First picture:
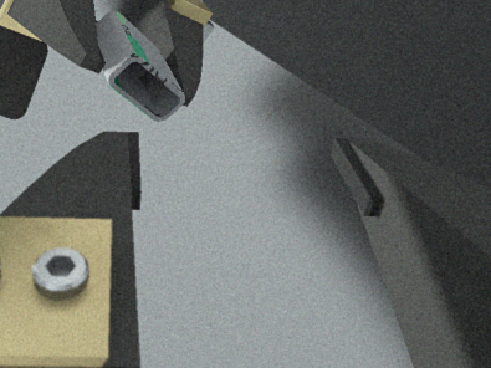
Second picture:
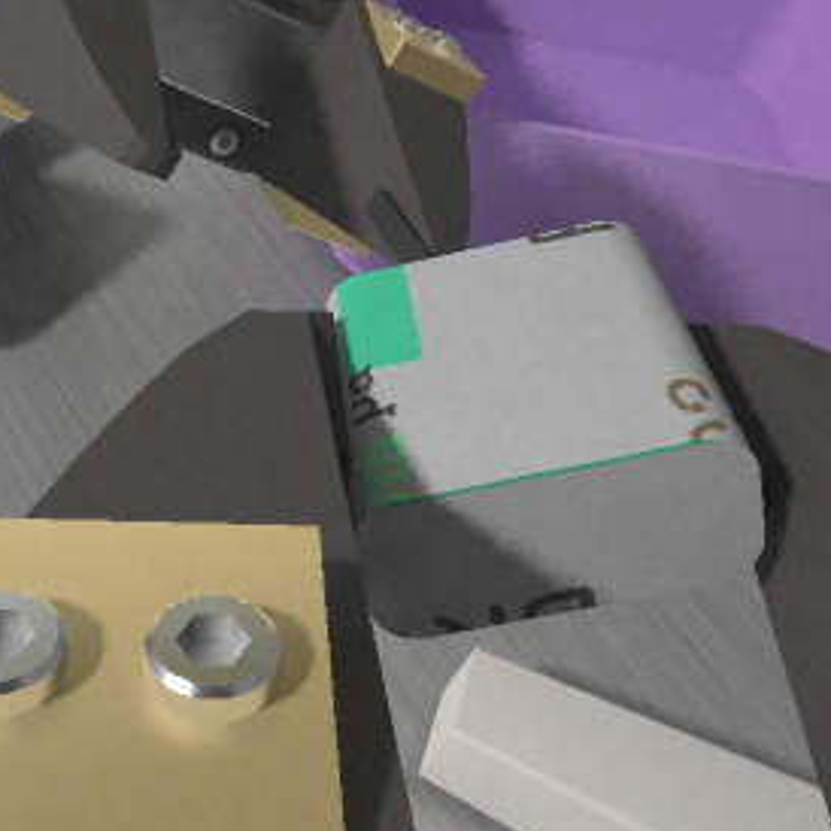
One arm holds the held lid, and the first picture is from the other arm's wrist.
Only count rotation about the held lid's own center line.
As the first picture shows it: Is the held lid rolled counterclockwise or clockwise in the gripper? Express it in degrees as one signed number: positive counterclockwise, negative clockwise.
-17.0

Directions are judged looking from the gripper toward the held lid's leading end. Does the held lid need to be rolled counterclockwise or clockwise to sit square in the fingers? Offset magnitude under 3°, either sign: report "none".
Clockwise

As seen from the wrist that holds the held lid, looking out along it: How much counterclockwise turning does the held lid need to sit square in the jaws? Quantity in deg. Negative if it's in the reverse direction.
-17.0

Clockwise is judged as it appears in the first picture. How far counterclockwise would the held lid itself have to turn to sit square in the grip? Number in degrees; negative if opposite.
17.0
